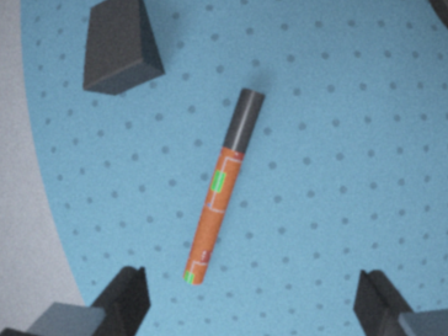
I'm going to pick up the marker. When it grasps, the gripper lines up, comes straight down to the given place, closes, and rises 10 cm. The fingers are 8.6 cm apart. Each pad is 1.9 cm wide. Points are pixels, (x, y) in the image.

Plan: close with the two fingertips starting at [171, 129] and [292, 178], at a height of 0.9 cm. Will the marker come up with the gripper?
Yes
